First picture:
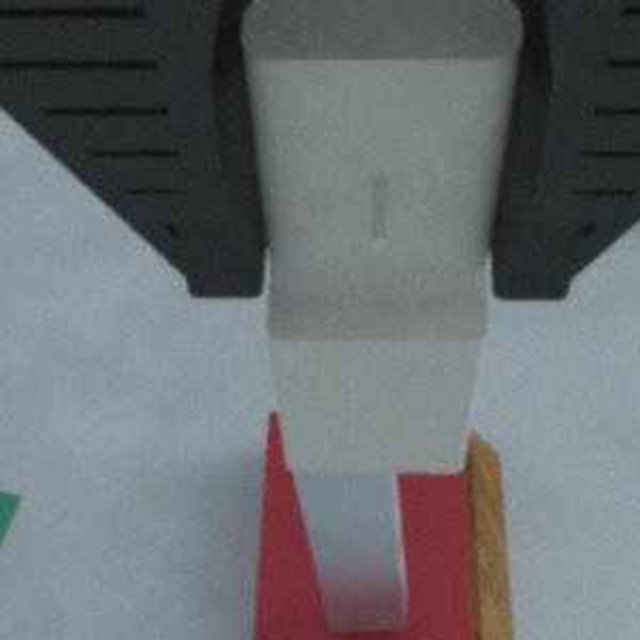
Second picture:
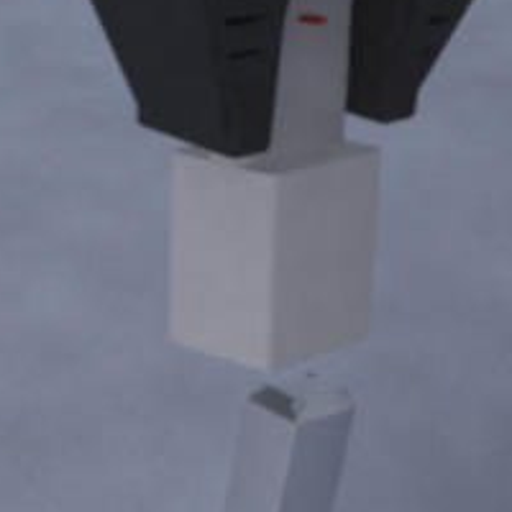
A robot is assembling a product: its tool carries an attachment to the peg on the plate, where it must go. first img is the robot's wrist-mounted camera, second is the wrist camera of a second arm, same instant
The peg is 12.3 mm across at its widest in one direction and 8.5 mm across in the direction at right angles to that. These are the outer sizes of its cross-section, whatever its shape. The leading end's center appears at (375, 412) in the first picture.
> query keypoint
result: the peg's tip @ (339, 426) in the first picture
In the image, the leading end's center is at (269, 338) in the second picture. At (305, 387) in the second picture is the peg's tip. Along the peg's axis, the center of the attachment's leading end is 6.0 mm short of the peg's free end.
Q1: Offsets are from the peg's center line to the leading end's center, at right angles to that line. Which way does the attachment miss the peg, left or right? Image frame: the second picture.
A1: left
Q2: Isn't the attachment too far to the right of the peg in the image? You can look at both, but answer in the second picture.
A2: No
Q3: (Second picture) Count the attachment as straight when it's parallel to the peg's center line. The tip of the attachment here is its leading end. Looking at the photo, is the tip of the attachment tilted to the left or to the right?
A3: To the right.
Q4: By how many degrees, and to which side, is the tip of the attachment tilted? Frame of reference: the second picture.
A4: 9° to the right
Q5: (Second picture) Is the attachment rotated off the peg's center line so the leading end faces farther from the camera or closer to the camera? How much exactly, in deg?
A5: 1° closer
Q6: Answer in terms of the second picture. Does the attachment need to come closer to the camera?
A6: No.
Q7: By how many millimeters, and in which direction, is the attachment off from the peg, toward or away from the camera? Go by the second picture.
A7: 2.0 mm toward the camera
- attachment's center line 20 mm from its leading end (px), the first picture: (377, 291)
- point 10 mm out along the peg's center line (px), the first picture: (330, 367)
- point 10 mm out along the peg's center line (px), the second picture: (321, 311)
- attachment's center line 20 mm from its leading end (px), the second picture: (276, 175)
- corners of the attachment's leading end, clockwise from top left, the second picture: (164, 341), (273, 306), (372, 336), (265, 374)
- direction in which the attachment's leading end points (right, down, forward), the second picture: [-0.02, 0.91, 0.42]
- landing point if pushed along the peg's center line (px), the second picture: (260, 383)
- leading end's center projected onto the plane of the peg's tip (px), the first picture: (378, 446)
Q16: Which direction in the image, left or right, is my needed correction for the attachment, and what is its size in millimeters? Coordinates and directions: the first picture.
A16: Left, 4.4 mm
